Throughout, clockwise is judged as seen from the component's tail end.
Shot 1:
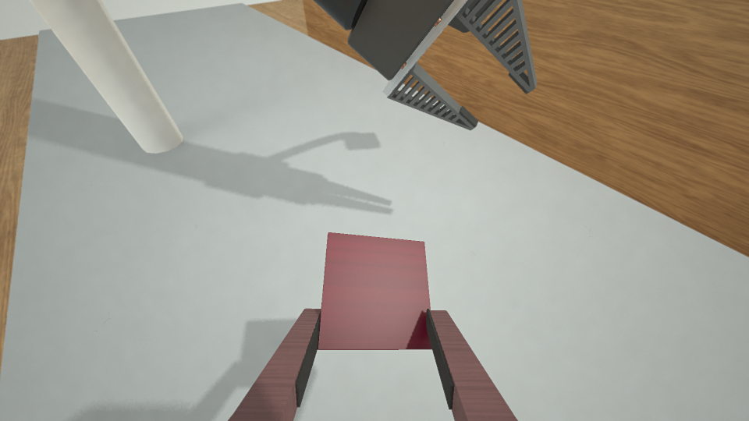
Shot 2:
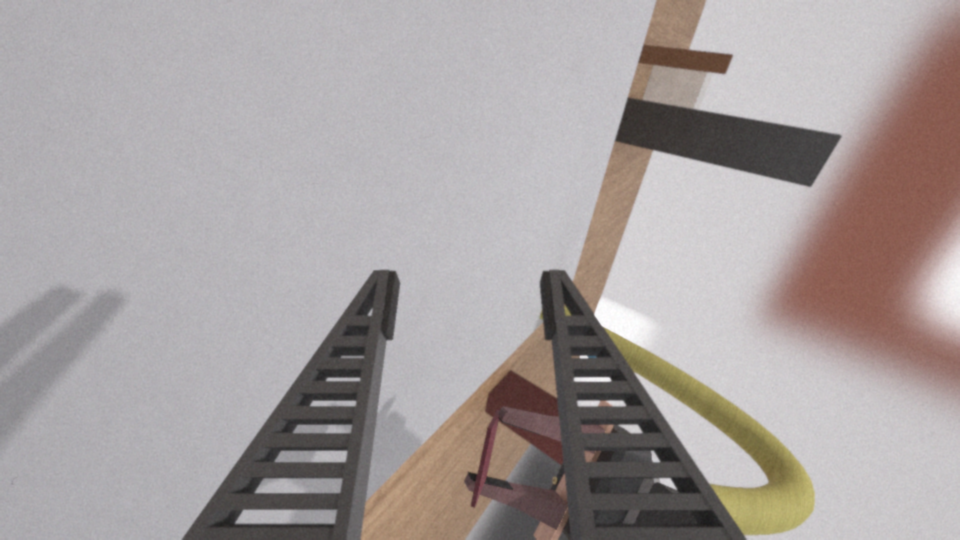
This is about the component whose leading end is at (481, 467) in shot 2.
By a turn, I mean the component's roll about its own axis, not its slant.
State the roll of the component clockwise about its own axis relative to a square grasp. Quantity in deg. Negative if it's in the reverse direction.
15
